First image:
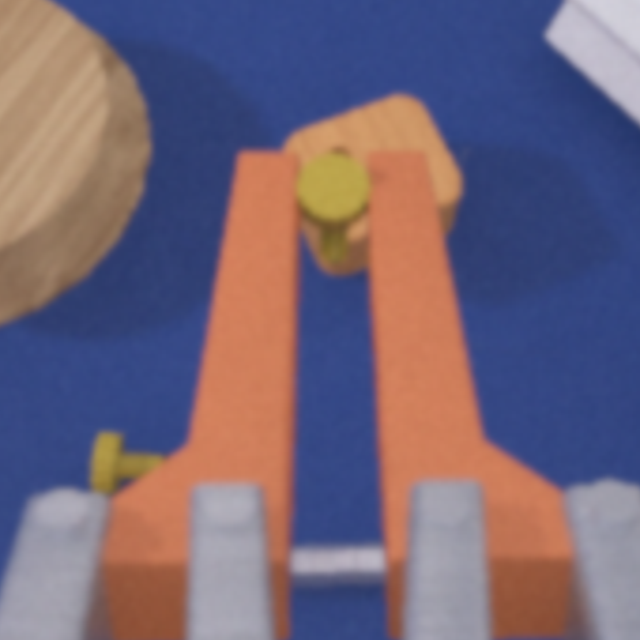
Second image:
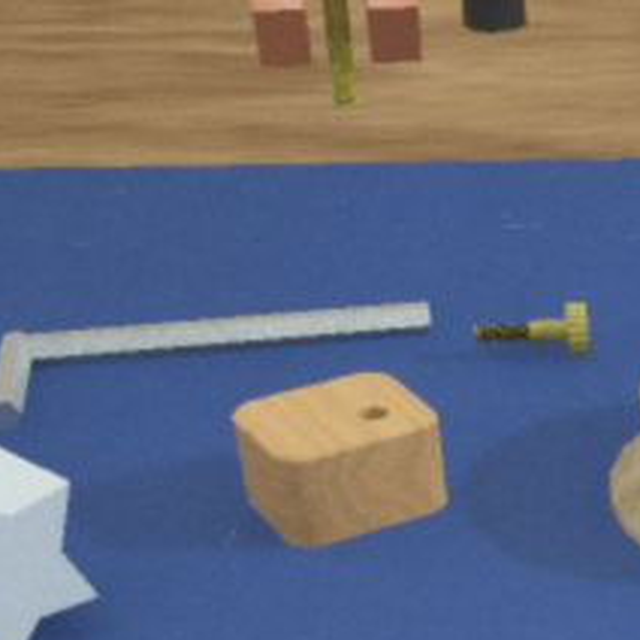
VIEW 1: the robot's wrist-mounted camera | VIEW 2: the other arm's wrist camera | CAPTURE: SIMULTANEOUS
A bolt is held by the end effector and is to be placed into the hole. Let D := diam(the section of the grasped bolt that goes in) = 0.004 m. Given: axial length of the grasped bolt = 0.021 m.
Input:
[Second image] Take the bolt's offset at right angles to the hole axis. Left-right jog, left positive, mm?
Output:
2 mm

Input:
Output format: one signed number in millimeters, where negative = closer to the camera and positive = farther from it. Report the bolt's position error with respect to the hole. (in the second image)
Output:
34

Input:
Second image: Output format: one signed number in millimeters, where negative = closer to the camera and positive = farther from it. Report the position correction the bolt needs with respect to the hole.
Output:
-34
